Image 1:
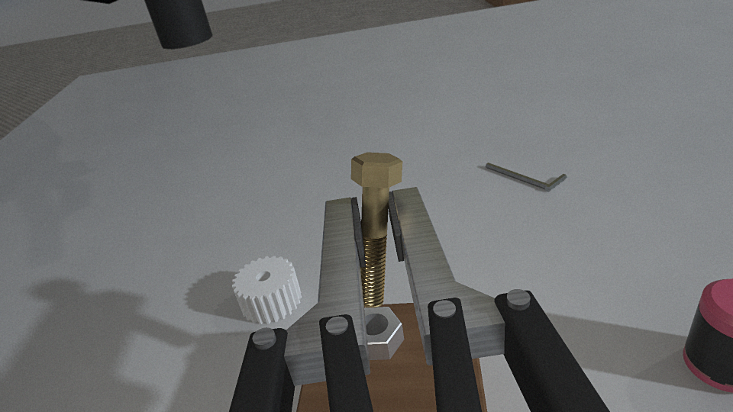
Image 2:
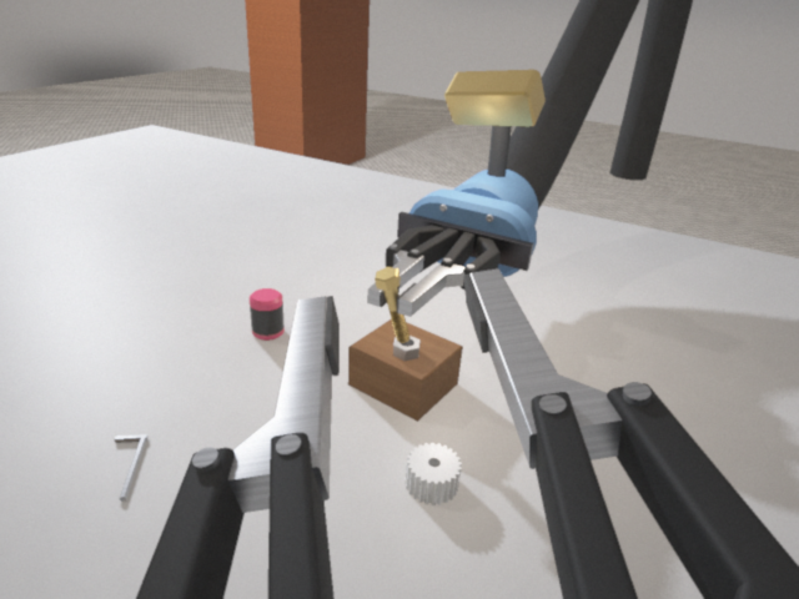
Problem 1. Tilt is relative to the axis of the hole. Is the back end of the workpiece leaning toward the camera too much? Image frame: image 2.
Yes

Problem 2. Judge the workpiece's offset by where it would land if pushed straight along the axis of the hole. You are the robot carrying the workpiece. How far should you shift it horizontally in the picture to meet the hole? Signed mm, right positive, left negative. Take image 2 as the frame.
+2.2 mm

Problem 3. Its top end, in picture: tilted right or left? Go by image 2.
left

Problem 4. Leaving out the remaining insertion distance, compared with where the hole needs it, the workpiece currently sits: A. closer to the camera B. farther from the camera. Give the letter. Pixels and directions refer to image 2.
A
